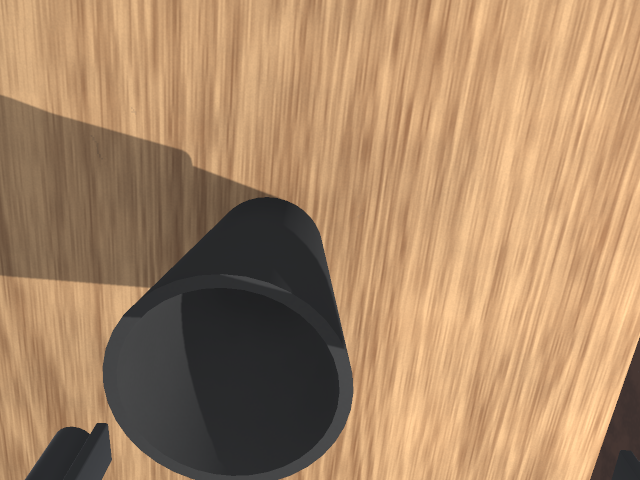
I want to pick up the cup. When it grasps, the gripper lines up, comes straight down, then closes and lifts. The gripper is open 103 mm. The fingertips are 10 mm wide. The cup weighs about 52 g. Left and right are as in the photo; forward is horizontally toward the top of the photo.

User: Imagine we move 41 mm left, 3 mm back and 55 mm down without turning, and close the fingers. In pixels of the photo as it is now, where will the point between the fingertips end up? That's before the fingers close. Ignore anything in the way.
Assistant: (215, 330)

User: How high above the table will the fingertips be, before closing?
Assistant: 65 mm

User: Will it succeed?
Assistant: Yes

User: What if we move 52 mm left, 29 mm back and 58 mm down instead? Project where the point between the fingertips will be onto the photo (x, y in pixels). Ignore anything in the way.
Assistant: (190, 394)

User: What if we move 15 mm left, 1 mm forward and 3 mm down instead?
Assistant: (287, 438)

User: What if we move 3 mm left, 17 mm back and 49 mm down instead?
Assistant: (341, 381)

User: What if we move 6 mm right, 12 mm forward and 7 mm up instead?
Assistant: (395, 431)
